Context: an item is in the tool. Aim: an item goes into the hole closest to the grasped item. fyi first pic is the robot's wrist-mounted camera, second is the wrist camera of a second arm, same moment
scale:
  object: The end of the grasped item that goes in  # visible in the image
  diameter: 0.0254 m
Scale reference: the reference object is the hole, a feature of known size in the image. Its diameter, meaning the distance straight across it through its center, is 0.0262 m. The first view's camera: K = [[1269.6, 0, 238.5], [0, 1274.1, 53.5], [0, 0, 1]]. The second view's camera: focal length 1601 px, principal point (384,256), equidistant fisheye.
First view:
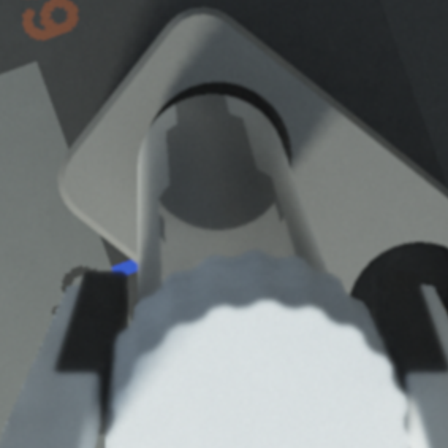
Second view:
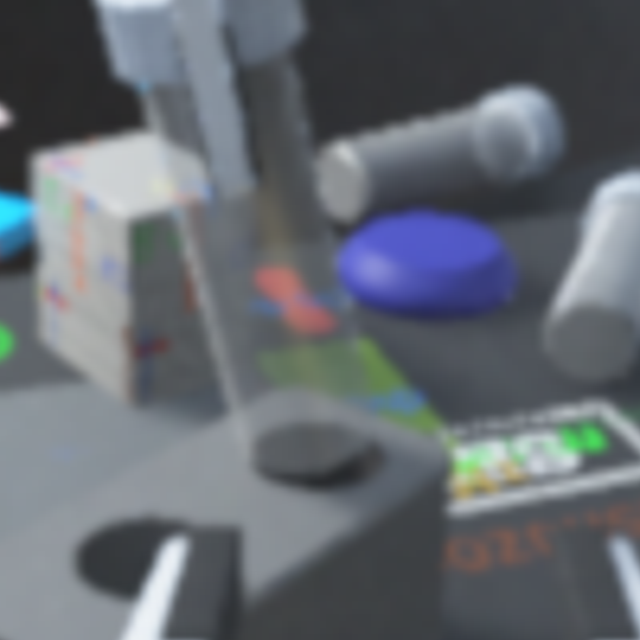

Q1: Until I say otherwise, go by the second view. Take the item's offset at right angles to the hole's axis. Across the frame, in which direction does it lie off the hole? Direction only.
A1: left

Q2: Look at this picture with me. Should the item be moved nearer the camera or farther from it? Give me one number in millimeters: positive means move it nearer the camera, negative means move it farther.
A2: +1.2 mm

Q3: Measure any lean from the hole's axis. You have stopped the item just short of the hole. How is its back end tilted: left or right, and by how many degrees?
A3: Left, 14°

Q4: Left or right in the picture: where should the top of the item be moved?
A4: Right

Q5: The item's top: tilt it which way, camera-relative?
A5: Away from the camera.
